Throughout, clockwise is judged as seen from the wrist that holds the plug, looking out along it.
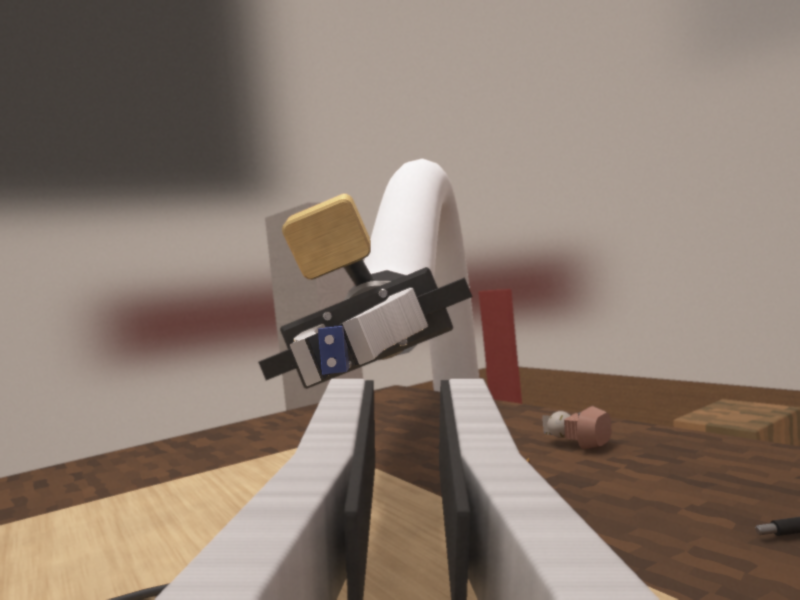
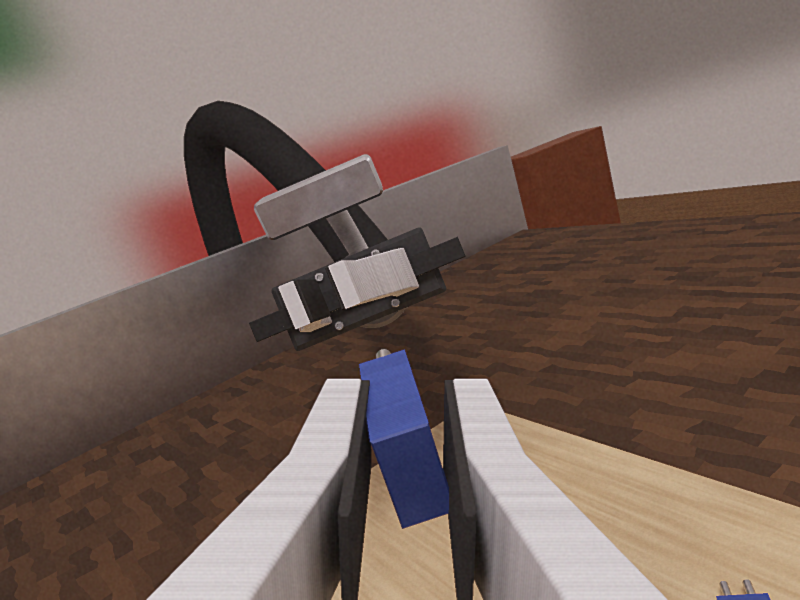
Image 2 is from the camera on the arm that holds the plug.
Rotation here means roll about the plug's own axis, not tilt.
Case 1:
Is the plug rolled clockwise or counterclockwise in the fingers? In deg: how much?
16 degrees counterclockwise
